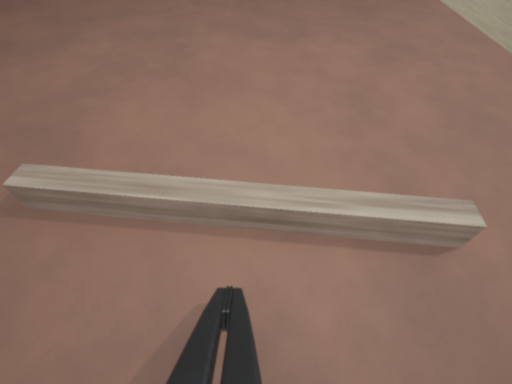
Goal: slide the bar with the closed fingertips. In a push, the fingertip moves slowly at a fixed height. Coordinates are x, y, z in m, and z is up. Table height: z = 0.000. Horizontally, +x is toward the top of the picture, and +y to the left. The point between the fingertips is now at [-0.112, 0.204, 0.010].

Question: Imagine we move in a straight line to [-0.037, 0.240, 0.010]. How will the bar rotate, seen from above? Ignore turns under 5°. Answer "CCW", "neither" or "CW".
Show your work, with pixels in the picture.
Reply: The push goes from [229, 294] to [181, 176].
In the picture, it goes mostly up.
The center of mass is at [238, 205].
The push's line passes left of the center of mass.
Pushing up, left of the center of mass, turns it clockwise.
Answer: CW
